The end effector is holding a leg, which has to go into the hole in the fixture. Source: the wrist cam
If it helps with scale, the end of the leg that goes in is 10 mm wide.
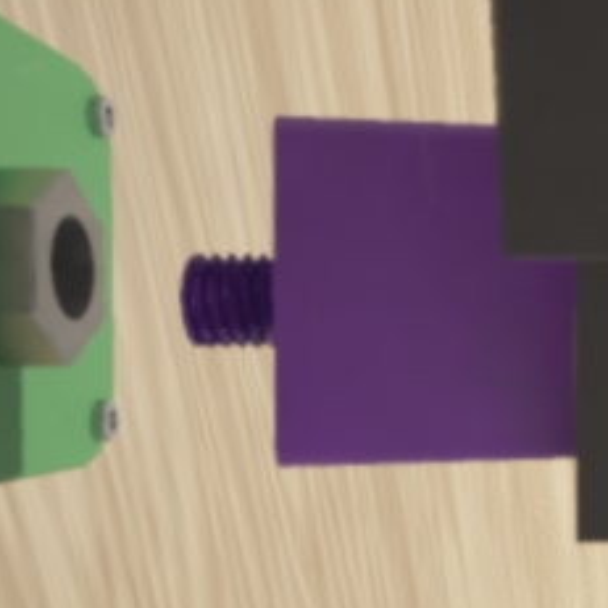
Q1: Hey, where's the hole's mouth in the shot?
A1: (73, 267)
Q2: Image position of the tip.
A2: (193, 300)
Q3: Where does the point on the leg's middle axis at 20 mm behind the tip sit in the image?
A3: (389, 301)
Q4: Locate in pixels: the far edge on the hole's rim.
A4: (94, 268)
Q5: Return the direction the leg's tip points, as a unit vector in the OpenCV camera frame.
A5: [-1.00, 0.00, -0.02]
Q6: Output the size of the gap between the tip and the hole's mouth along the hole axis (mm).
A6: 11
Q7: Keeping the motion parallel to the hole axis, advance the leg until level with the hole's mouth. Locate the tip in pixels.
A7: (86, 300)
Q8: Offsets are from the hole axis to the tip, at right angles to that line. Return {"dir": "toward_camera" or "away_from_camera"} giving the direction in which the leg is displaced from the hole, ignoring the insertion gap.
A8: {"dir": "away_from_camera"}
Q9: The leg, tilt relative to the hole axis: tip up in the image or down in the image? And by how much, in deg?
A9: 0°
